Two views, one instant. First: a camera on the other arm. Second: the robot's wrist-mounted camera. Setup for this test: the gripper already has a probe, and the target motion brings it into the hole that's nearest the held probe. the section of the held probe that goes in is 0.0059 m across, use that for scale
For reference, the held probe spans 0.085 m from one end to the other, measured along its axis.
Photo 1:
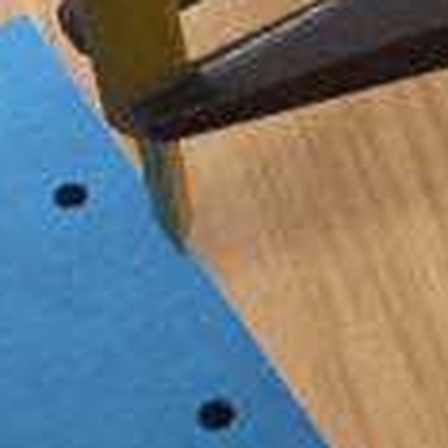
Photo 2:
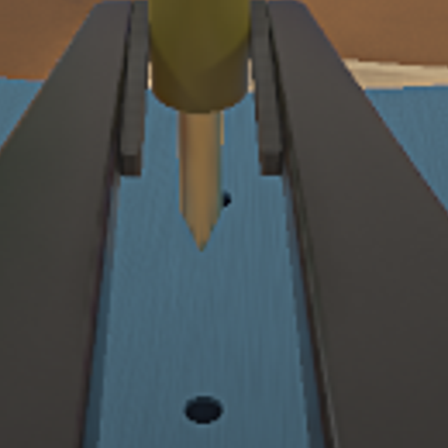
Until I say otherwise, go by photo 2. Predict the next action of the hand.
It's lined up and straight, so guide it straight in.
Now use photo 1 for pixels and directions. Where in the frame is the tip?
(182, 253)
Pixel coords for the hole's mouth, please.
(216, 414)
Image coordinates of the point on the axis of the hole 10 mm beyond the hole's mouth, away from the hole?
(209, 380)
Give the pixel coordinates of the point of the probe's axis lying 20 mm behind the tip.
(162, 163)
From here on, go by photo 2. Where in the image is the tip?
(201, 248)
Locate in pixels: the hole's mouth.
(203, 409)
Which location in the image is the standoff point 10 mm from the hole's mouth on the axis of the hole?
(203, 377)
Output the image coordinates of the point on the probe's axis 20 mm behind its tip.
(200, 151)
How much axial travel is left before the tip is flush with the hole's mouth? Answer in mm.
43.4 mm
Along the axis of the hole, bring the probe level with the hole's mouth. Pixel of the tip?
(203, 409)
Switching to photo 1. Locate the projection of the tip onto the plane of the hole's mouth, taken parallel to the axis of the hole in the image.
(216, 414)
